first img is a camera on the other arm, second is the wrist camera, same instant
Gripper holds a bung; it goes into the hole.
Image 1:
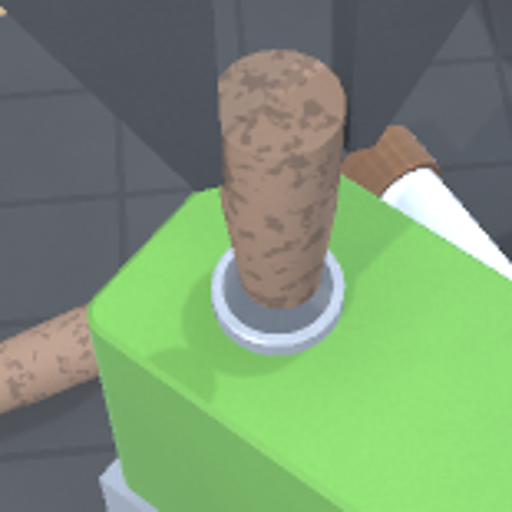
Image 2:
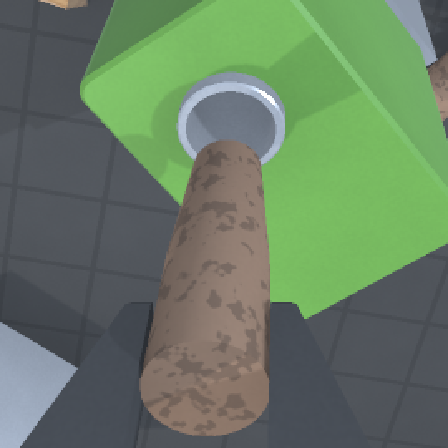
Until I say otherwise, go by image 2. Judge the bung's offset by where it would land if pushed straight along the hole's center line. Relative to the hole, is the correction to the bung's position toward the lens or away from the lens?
Toward the lens
